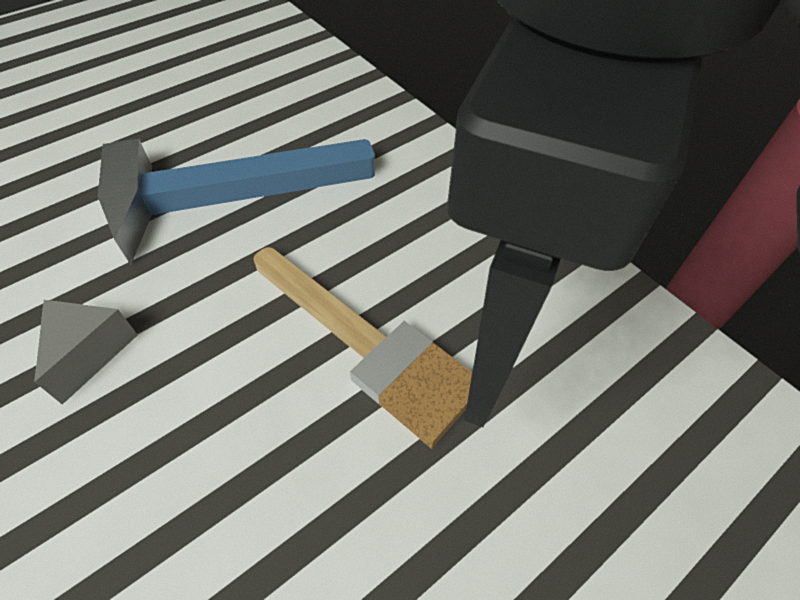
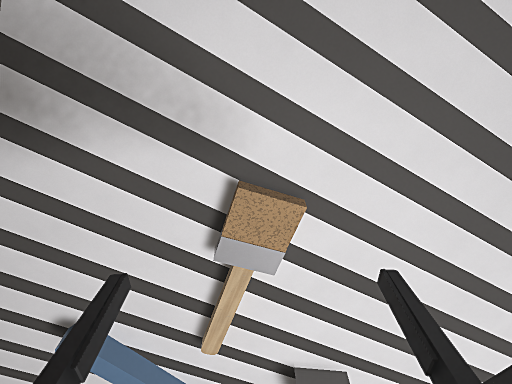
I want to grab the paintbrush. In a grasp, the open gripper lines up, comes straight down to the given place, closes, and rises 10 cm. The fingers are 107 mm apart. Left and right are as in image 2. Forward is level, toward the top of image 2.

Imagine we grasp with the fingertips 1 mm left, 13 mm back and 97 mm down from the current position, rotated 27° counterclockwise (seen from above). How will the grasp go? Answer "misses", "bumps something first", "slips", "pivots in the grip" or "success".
slips
